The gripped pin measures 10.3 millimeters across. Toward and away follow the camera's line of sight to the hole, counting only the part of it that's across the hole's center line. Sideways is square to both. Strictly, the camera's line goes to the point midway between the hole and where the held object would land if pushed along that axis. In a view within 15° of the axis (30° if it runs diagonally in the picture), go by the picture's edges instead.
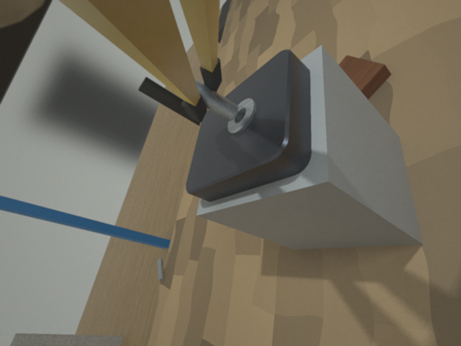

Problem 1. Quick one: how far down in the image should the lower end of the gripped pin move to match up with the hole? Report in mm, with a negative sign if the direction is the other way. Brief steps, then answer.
Tip at (235, 114), hole at (240, 115)
Gap along the axis ≈ 4.7 mm
Pushed straight in, it lands at (241, 118)
Its miss has a component of 2.1 px down in the image
Scale that way ≈ 1.71 px/mm
Offset = 2.1 / 1.71 = 1.2 mm
Answer: -1.2
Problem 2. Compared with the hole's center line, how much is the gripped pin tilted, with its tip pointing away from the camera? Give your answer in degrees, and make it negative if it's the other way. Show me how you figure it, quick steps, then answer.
Tip at (235, 114)
20 mm back along its center line: (205, 96)
If it were straight, that would be at (207, 95)
The difference has a component of 2.6 px away from the camera
At about 0.57 px/mm, that's 2.6 / 0.57 = 4.6 mm
Its tail end leans asin(4.6 / 20) = 13° that way, so its tip points towards the camera
Answer: -13
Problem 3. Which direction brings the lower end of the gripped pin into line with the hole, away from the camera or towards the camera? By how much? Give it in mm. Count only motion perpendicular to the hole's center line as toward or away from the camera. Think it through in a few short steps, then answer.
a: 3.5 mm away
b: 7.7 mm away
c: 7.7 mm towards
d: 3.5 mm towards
Tip at (235, 114), hole at (240, 115)
Gap along the axis ≈ 4.7 mm
Pushed straight in, it lands at (241, 118)
Its miss has a component of 2.6 px towards the camera
Scale that way ≈ 0.75 px/mm
Offset = 2.6 / 0.75 = 3.5 mm
Answer: a
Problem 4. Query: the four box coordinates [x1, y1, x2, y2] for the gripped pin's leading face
[231, 109, 238, 120]
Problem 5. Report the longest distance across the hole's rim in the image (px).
18 px
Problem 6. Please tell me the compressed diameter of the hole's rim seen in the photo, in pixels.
8 px
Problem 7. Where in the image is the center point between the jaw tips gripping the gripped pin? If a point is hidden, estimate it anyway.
(206, 98)
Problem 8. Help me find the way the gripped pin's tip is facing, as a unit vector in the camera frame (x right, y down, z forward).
[0.84, 0.44, 0.30]
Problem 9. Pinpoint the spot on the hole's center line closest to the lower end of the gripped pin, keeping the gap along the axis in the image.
(234, 111)
